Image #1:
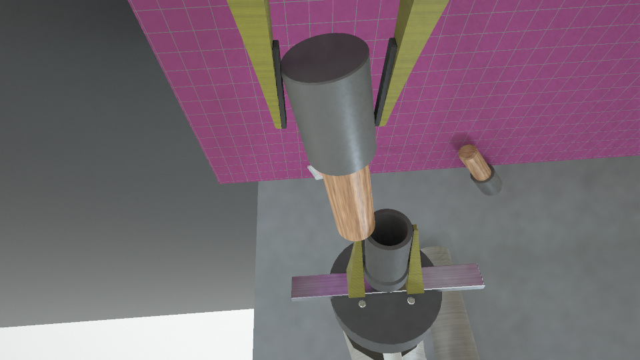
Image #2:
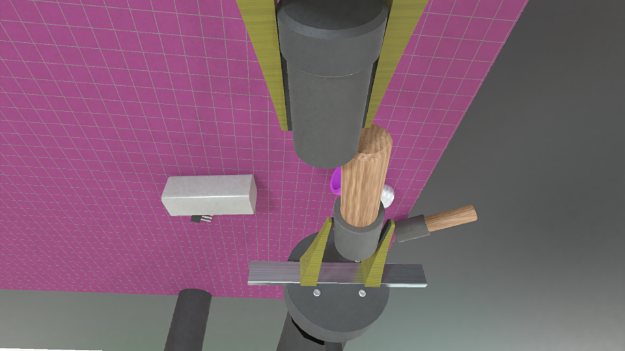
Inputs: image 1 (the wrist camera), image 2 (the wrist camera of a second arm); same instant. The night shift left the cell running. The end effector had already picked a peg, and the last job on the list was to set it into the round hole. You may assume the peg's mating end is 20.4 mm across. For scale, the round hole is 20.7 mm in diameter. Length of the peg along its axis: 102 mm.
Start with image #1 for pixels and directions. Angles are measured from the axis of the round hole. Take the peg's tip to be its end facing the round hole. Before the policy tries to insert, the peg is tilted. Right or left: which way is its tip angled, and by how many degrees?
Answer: Right, 3 degrees
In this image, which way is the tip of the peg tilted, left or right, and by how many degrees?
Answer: Right, 3 degrees
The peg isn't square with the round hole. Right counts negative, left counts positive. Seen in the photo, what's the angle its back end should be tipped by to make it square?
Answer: -3°
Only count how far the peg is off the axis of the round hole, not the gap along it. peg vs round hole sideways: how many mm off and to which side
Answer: 16.9 mm, left
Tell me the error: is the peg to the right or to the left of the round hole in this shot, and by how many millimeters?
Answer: To the left, 16.9 millimeters
